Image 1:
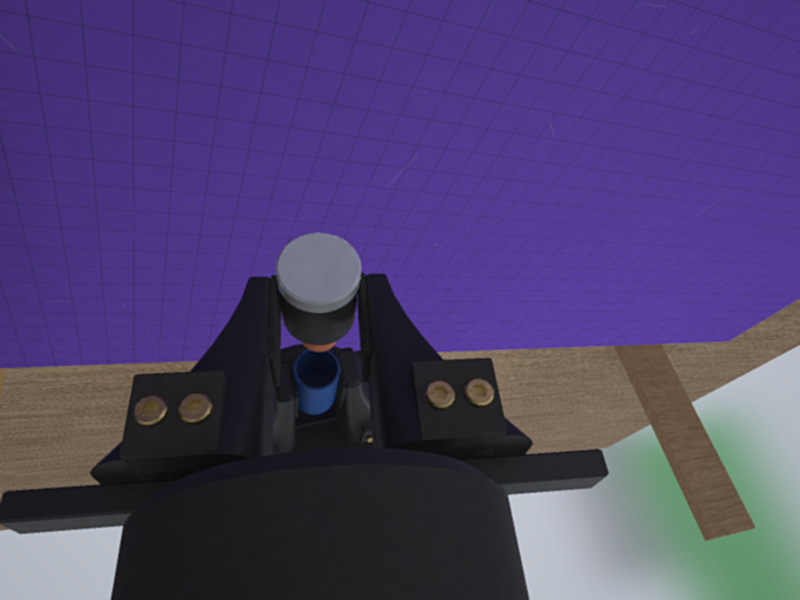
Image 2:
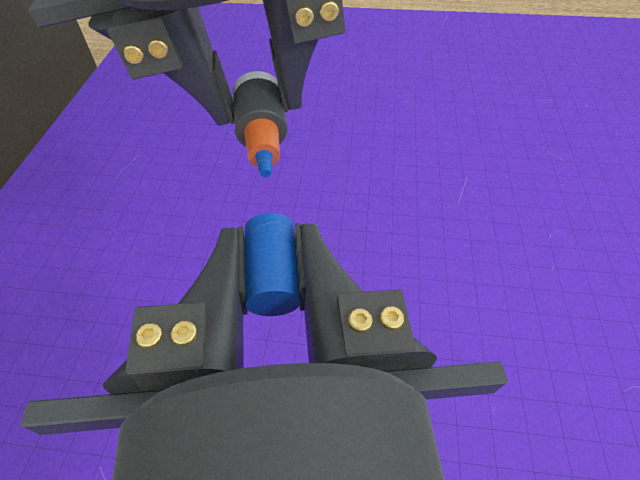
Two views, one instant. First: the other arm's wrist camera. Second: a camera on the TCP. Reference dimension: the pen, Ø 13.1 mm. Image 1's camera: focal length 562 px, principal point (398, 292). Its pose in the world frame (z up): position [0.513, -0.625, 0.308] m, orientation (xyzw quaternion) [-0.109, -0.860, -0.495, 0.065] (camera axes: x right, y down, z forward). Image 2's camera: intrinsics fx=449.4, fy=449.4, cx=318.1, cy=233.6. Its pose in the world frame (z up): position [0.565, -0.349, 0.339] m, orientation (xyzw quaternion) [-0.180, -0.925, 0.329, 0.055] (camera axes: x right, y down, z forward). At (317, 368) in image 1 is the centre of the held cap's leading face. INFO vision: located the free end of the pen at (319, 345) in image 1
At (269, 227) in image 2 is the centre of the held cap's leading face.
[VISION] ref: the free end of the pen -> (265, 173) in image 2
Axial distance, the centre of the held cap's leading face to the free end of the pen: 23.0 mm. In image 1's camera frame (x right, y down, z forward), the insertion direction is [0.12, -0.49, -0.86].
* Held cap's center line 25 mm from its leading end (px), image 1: (314, 391)
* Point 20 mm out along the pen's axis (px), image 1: (319, 369)
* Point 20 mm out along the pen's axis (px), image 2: (269, 217)
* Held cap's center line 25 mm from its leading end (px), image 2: (272, 294)
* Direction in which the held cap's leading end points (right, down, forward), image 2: [-0.10, -0.81, 0.57]
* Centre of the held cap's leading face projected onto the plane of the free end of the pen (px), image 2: (264, 177)
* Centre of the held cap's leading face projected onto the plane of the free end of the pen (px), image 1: (316, 341)
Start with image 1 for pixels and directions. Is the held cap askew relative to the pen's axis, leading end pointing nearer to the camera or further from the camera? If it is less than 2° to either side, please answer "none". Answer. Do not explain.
none
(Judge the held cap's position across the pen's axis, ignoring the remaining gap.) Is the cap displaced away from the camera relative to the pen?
Yes
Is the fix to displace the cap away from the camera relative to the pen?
No
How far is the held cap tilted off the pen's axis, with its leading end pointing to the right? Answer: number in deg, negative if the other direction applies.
2.3
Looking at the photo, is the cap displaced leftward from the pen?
Yes
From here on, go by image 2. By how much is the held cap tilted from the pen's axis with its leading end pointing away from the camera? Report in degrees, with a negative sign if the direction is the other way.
-1.0
